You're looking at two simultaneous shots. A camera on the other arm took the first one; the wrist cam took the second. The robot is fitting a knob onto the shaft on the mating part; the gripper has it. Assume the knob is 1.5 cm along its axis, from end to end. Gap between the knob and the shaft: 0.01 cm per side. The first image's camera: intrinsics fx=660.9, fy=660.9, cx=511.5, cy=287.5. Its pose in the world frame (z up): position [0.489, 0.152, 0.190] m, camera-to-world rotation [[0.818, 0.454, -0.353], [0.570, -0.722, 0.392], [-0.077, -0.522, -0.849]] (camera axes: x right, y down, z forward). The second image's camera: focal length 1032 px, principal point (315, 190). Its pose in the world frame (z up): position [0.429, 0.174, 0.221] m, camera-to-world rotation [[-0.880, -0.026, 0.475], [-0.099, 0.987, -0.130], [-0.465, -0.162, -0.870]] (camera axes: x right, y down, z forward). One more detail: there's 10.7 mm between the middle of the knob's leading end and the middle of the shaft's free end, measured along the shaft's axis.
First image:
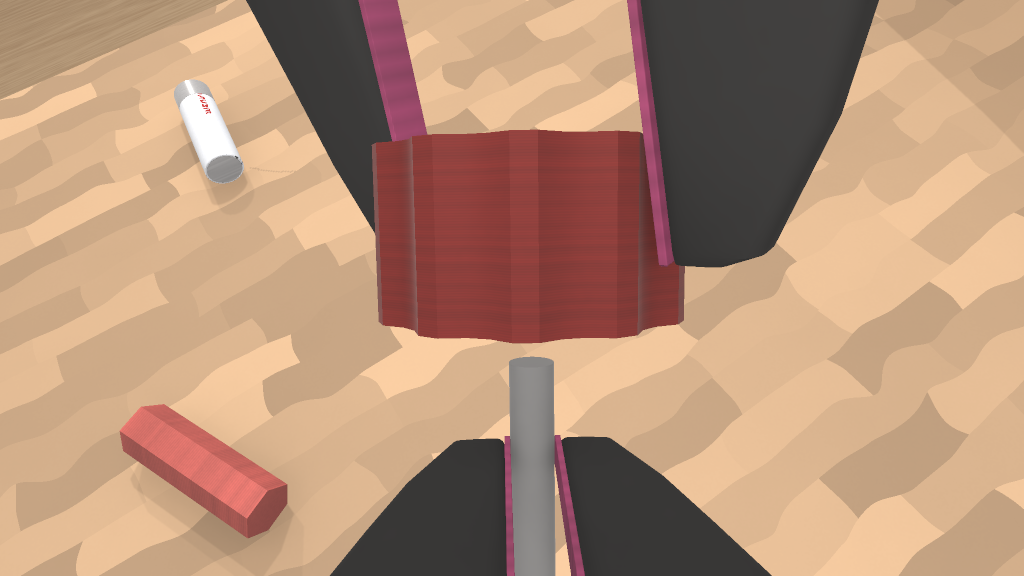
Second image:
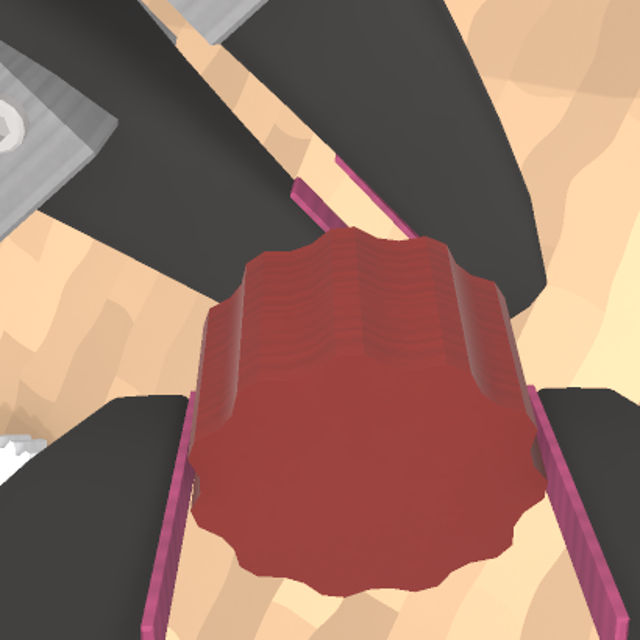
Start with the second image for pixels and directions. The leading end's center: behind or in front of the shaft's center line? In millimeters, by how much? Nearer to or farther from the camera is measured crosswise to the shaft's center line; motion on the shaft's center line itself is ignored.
in front, 20.3 mm
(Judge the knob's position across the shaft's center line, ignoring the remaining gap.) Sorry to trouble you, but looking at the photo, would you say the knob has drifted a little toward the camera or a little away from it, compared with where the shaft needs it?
toward
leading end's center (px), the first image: (530, 311)
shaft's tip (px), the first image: (531, 361)
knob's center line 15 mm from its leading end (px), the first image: (529, 150)
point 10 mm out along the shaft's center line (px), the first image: (530, 287)
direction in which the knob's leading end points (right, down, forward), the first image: [0.01, 0.99, 0.13]
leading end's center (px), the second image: (357, 352)
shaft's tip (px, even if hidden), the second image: (491, 407)
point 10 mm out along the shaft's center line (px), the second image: (506, 479)
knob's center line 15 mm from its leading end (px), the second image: (366, 484)
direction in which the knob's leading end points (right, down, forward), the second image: [-0.01, -0.56, 0.83]
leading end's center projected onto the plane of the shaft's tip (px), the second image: (353, 278)
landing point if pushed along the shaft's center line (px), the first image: (532, 420)
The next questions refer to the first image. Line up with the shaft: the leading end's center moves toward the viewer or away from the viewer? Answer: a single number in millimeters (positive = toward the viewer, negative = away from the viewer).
-23.8
